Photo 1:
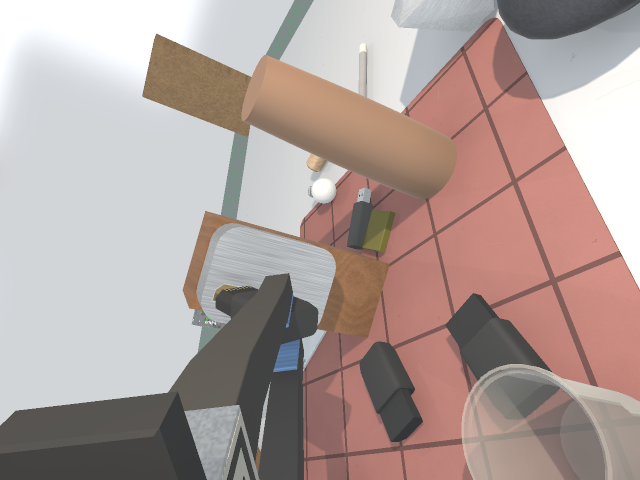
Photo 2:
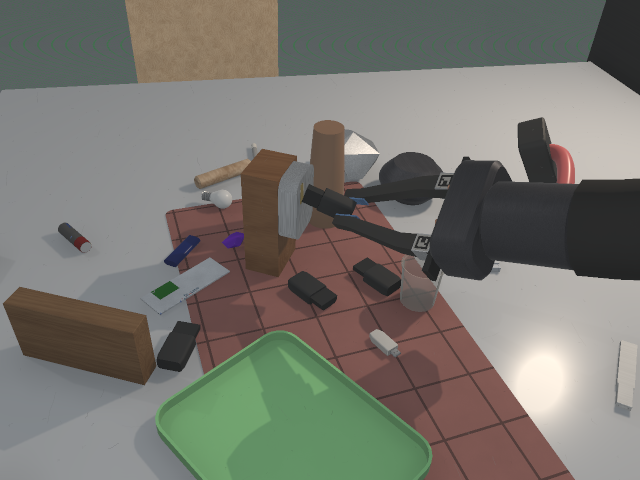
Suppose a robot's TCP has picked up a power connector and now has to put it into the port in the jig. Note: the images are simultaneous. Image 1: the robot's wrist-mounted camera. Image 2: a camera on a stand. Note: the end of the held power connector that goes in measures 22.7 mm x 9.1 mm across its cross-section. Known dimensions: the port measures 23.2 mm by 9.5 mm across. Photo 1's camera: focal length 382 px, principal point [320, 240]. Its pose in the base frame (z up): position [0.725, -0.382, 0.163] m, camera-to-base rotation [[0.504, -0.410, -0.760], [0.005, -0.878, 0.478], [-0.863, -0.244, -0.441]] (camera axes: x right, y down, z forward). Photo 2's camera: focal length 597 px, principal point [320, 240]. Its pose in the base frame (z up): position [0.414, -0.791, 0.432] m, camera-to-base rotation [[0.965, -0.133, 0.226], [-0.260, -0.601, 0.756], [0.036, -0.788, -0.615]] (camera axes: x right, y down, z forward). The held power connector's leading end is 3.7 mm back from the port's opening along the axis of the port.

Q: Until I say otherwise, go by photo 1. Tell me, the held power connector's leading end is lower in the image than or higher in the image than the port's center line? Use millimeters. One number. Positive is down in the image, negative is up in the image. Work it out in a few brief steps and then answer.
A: Tip at [235, 296], port at [236, 295]
Gap along the axis ≈ 3.7 mm
Pushed straight in, it lands at [233, 294]
Its miss has a component of 2.0 px up in the image
Scale that way ≈ 1.83 px/mm
Offset = 2.0 / 1.83 = 1.1 mm
Answer: -1.1
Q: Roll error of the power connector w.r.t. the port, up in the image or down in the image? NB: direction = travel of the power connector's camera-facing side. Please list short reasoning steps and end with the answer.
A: Across its tip, its midline runs from [235, 304] to [235, 287]
Matched to the port, that would run from [233, 304] to [237, 287]
So it's rolled about 14° down in the image
Answer: Down
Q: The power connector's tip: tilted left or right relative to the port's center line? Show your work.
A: Tip at [235, 296]
50 mm back along its center line: [297, 324]
If it were straight, that would be at [262, 330]
The difference has a component of 36.8 px right
At about 2.34 px/mm, that's 36.8 / 2.34 = 15.7 mm
Its rear end leans asin(15.7 / 50) = 18° that way, so its tip points left
Answer: Left
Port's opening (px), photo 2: [301, 192]
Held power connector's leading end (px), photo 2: [305, 191]
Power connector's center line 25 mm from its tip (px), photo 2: [328, 202]
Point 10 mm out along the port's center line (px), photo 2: [311, 194]
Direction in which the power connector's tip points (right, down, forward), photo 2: [-0.91, -0.41, -0.03]
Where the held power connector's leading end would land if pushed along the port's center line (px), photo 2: [302, 191]
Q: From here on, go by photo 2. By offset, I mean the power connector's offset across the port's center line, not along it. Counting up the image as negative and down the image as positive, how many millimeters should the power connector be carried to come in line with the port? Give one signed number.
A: +1.7 mm
